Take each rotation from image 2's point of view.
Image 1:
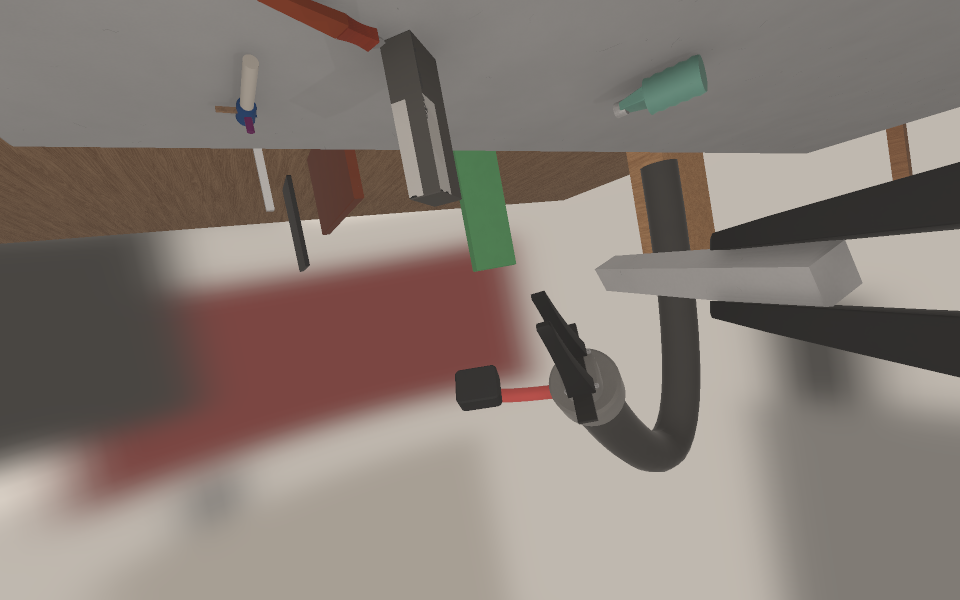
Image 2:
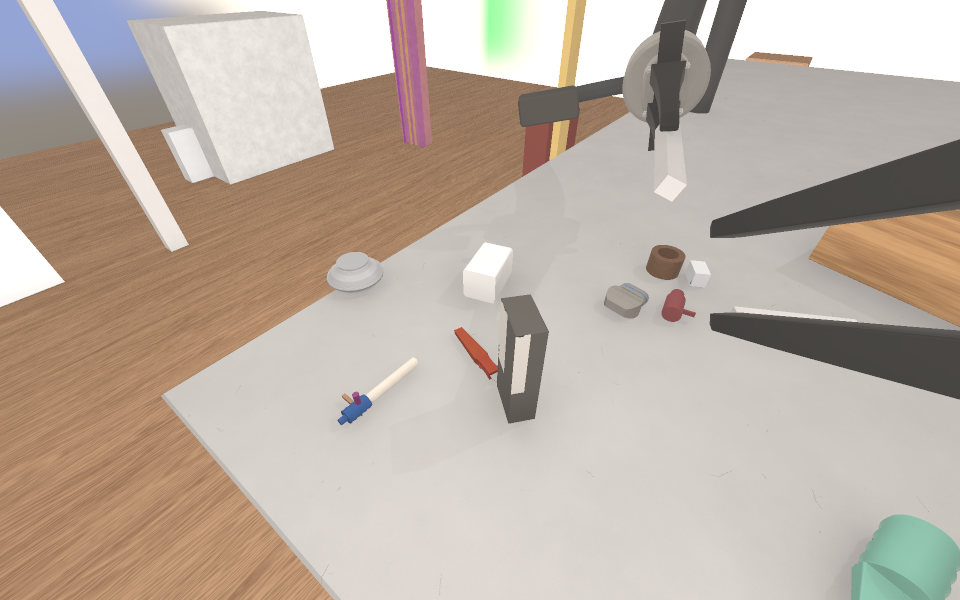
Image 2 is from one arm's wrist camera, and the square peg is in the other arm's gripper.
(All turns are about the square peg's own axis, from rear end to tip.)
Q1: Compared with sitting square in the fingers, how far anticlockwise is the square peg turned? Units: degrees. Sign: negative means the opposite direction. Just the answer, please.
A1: -31.1
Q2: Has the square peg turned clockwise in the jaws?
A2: Yes
